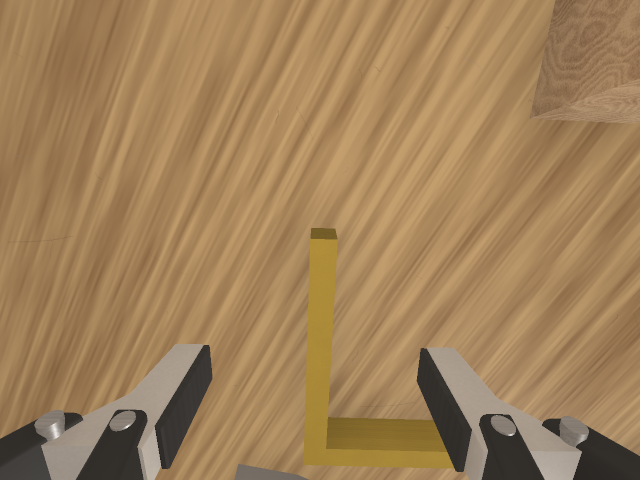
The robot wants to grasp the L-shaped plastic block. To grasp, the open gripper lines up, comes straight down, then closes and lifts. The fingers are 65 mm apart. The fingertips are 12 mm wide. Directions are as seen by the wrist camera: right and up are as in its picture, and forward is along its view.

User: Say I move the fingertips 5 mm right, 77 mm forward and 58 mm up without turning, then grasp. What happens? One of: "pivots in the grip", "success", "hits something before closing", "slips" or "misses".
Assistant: misses
